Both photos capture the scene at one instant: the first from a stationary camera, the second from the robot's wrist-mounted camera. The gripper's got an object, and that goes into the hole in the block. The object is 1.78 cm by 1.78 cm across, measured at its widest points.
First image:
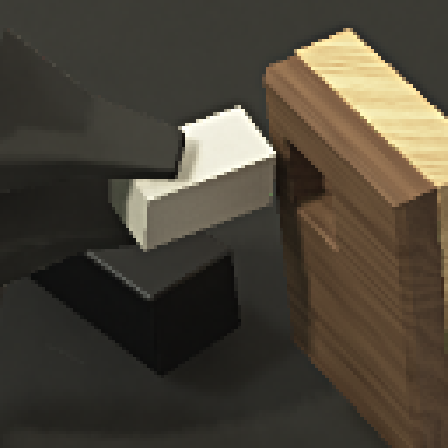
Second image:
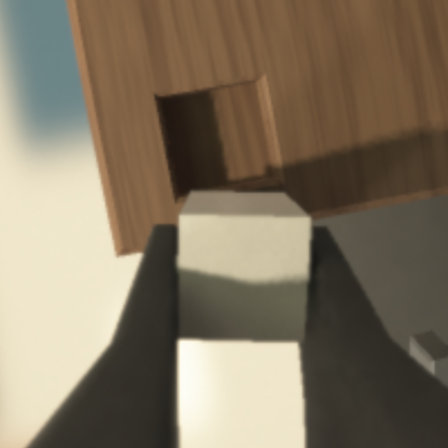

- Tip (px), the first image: (255, 155)
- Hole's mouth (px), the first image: (310, 192)
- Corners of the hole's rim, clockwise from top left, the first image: (285, 138), (328, 181), (335, 246), (291, 202)
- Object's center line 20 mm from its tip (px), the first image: (183, 181)
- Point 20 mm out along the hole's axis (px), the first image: (237, 224)
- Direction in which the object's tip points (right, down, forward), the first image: [0.81, -0.31, 0.50]
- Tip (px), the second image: (236, 238)
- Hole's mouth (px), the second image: (220, 137)
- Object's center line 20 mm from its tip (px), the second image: (239, 259)
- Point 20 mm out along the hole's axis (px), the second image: (229, 136)
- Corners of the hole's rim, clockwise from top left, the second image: (159, 96), (261, 78), (279, 179), (178, 198)
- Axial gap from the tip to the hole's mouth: 0.004 m
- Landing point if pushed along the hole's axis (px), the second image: (234, 235)
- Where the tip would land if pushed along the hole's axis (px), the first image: (268, 149)
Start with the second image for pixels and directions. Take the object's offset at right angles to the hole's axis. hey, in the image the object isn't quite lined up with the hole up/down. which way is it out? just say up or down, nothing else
down
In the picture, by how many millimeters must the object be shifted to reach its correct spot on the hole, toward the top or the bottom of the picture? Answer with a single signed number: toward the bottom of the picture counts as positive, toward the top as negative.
-19 mm
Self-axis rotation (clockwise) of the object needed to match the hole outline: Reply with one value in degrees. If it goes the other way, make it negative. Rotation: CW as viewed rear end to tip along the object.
-11
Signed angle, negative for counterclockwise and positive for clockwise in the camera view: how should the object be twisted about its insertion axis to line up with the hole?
-11°
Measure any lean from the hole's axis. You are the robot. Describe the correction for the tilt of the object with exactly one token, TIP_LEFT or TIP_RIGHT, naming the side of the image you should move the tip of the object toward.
TIP_LEFT
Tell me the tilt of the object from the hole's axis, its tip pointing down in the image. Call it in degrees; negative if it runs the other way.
-1
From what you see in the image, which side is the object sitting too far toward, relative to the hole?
The right
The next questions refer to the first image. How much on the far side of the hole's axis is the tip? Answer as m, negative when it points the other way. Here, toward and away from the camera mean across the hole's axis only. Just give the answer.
+0.014
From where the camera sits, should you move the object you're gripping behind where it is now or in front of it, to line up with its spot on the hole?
In front
